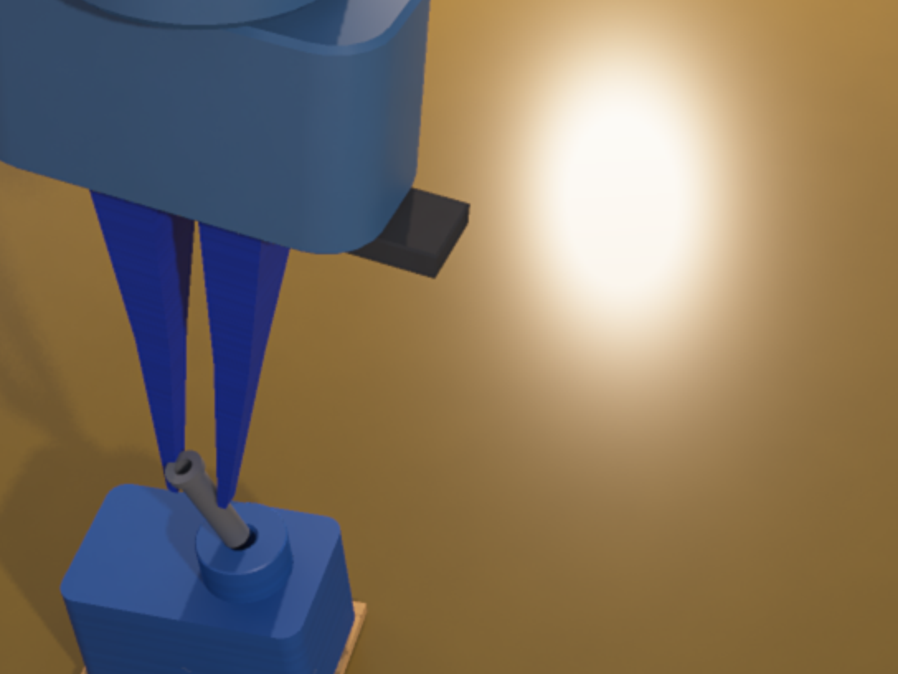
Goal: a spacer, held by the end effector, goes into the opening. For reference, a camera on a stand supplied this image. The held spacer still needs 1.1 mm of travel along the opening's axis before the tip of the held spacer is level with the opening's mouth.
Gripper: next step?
Tilt the spacer's upper end 17° right, pivoting on its lower end. Move the spacer 1.0 mm right. Then push it straight in.

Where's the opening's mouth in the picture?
[240, 536]

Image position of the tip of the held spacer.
[236, 535]

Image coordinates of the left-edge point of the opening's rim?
[226, 540]

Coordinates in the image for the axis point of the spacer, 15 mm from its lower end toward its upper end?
[208, 499]

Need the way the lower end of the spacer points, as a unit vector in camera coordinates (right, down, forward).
[0.35, 0.64, 0.68]

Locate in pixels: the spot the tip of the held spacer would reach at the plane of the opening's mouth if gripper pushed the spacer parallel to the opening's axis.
[236, 538]

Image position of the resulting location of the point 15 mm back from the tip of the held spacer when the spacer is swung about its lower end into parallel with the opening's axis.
[226, 492]

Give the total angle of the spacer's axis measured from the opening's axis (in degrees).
17
